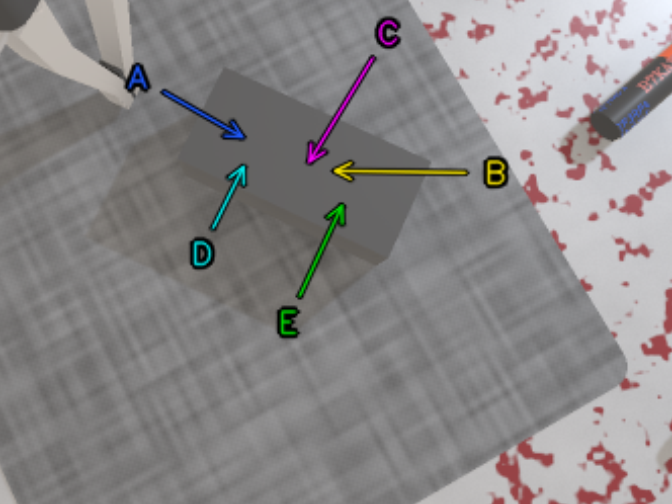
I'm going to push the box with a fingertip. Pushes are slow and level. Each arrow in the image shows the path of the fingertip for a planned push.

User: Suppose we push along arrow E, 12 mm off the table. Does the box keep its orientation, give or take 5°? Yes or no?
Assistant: No
